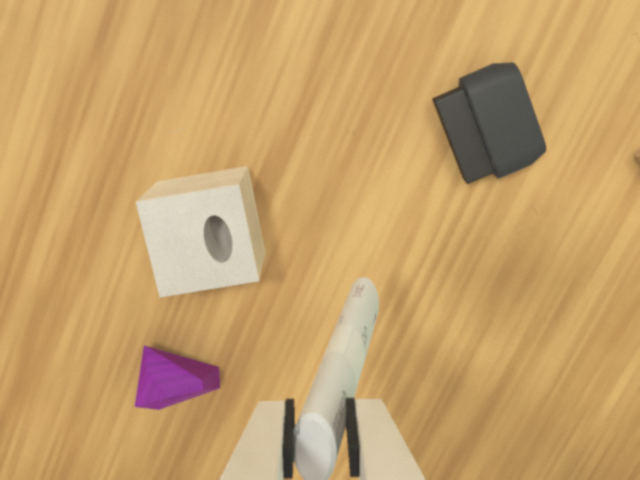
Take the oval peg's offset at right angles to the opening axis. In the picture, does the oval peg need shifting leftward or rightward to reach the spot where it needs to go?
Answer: It needs shifting leftward.
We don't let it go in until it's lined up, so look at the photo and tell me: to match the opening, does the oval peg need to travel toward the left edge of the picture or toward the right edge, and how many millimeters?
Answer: Toward the left edge, 43.9 mm
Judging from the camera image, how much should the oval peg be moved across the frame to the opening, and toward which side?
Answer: 43.9 mm toward the left
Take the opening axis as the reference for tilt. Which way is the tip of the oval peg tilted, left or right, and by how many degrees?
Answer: Right, 11 degrees
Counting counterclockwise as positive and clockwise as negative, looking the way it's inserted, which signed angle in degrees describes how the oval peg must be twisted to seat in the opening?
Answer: 9°
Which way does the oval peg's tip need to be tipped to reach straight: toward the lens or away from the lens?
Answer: Away from the lens, by 4°.
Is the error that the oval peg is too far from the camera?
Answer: Yes
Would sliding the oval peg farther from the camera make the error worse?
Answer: Yes
